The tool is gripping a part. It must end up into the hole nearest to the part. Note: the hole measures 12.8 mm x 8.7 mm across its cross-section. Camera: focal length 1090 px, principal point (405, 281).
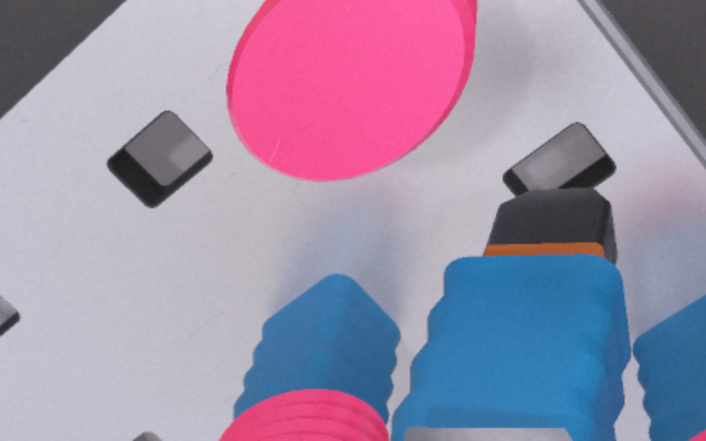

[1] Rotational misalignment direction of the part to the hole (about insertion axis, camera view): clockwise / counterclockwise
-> clockwise
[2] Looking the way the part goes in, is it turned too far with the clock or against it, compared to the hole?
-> With it
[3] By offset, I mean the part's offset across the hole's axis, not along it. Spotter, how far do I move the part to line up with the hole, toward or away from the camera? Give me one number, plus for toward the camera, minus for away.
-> -6.3 mm
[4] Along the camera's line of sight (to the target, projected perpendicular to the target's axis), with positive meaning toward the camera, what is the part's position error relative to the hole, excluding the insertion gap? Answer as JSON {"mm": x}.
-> {"mm": 6.3}
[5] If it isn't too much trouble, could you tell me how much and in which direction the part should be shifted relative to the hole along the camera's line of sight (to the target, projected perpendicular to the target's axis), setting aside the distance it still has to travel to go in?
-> 6.3 mm away from the camera
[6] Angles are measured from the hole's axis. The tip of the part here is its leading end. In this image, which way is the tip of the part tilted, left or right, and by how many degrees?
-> Right, 12.0 degrees
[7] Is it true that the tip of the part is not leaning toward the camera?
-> No
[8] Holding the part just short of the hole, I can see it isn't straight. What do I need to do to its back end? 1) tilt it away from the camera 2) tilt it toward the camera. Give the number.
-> 2
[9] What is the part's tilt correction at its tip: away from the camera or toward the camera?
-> The tip needs 8.9° away from the camera.
